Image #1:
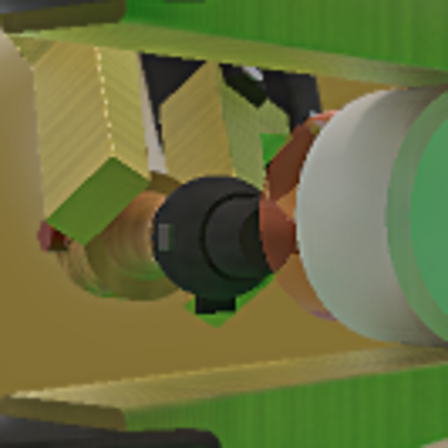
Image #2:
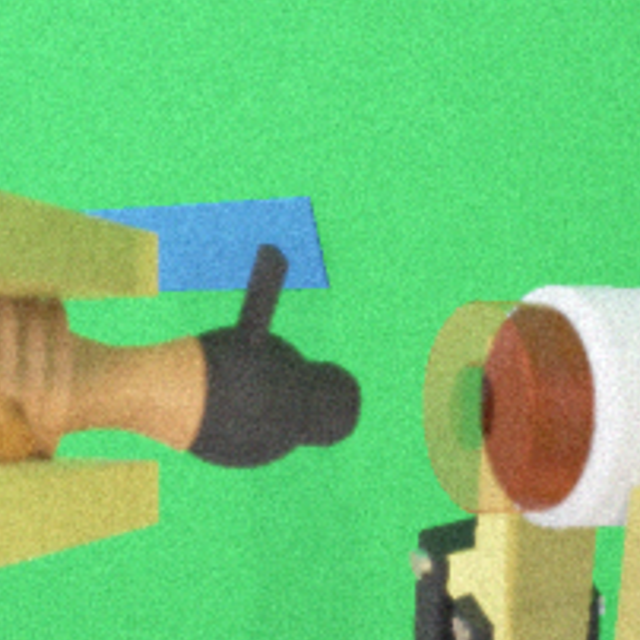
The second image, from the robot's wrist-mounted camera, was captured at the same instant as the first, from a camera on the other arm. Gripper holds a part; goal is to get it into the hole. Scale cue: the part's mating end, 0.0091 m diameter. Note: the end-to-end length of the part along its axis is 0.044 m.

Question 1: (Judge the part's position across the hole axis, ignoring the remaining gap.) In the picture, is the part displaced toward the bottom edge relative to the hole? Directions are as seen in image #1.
Yes

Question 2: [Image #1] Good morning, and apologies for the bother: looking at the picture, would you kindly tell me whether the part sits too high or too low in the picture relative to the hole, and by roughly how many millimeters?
Too low, by 3 mm

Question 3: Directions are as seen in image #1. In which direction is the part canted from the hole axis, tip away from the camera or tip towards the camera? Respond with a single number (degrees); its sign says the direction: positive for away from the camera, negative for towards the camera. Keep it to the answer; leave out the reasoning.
-5

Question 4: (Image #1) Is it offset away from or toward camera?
Toward

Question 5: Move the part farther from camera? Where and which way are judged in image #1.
Yes
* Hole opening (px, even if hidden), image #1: (346, 215)
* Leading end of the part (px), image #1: (267, 238)
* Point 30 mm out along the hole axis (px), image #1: (196, 215)
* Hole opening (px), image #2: (471, 407)
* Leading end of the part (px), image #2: (346, 406)
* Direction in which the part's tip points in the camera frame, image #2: [0.97, 0.07, 0.24]
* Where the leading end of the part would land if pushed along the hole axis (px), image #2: (457, 405)
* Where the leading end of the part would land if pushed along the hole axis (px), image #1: (336, 239)

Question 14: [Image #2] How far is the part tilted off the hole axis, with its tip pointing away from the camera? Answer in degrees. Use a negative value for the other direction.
2

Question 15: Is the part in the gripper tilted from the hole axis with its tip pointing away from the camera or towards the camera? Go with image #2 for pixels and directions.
Away
